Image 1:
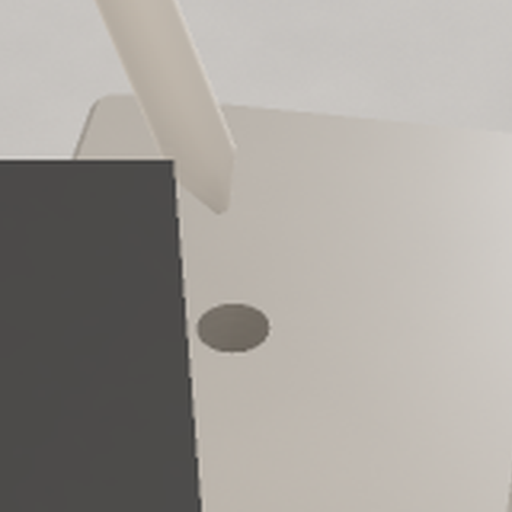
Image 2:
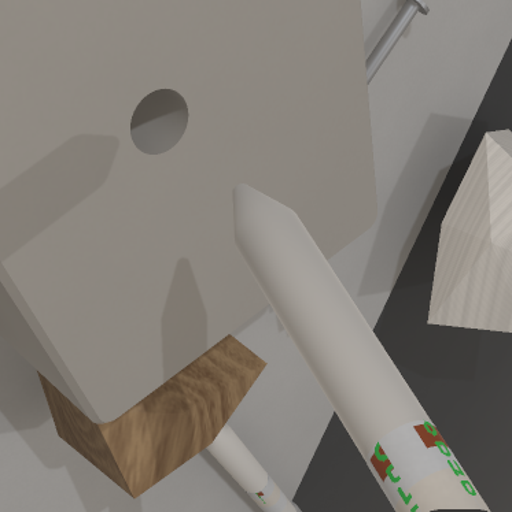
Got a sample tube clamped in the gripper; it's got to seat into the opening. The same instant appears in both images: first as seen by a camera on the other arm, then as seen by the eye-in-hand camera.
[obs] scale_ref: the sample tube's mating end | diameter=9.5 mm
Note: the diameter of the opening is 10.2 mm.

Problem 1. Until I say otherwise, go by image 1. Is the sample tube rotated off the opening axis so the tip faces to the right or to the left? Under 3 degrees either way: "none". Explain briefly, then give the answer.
Tip at (221, 207)
30 mm back along its center line: (147, 29)
If it were straight, that would be at (217, 20)
The difference has a component of 70.0 px to the left
At about 7.98 px/mm, that's 70.0 / 7.98 = 8.8 mm
Its tail end leans asin(8.8 / 30) = 17° that way, so its tip points to the right
=> right
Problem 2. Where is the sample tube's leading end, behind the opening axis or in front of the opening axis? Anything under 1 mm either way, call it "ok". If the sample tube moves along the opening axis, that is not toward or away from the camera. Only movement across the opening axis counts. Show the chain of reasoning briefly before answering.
Image 1: tip at (221, 207), opening at (233, 327)
Image 2: tip at (240, 190), opening at (160, 122)
Let g be the gap along the axis, d the offset away from image 1's camera, and s the offset to the right in image 1
s ≈ -1.3 mm
In image 1 it looks 16.1 mm out along the axis: 0.74 g + 0.67 d = 16.1
In image 2 it looks 12.9 mm out along the axis: 0.72 g - 0.66 d + 0.21 s = 12.9
Solving: g = 20.0 mm, d = 1.9 mm
=> behind
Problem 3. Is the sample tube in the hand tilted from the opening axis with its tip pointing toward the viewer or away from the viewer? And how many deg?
toward, 1 degree
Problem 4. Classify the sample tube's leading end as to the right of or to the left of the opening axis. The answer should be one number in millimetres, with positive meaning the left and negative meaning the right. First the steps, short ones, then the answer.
Tip at (221, 207), opening at (233, 327)
Gap along the axis ≈ 20.0 mm
Pushed straight in, it lands at (223, 319)
Its miss has a component of 9.0 px to the left
Scale that way ≈ 7.17 px/mm
Offset = 9.0 / 7.17 = 1.3 mm
=> 1.3
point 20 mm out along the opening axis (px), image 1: (231, 216)
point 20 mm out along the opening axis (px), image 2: (251, 192)
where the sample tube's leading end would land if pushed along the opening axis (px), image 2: (148, 119)
